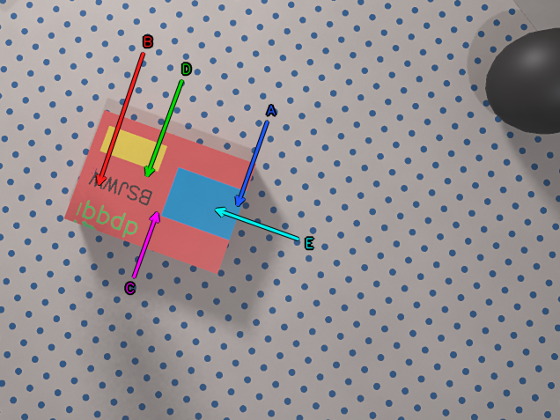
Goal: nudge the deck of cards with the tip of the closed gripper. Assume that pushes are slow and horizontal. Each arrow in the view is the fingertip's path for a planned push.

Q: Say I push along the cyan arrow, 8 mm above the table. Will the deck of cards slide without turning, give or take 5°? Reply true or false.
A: true
